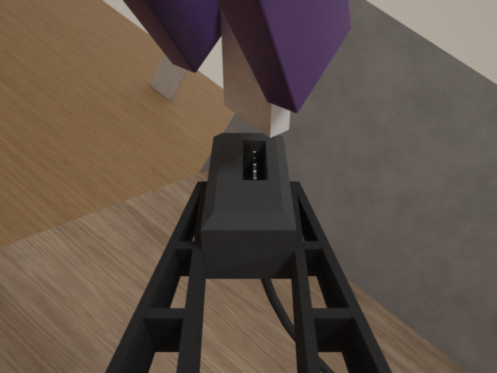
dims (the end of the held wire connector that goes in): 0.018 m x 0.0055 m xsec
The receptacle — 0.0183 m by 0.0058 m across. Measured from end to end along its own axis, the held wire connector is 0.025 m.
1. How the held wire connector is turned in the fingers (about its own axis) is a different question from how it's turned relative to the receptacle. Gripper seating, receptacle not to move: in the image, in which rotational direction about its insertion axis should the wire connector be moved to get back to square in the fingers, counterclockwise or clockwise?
Counterclockwise
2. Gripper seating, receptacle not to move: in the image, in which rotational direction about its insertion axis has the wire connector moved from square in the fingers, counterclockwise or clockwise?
Clockwise
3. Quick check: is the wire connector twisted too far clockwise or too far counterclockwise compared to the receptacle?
counterclockwise
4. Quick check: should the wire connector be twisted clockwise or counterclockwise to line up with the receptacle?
clockwise
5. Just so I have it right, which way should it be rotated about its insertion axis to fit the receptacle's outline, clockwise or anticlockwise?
Clockwise
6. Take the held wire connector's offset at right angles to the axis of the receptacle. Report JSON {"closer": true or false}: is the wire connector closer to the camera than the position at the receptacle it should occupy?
{"closer": false}
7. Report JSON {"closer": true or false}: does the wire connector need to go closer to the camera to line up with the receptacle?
{"closer": true}
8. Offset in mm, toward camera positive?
-6.0 mm
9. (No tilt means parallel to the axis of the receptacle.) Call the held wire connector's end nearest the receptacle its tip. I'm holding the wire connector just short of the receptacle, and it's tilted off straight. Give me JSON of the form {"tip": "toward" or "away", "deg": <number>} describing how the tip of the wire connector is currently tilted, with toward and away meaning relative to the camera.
{"tip": "away", "deg": 6}
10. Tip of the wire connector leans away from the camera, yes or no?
Yes
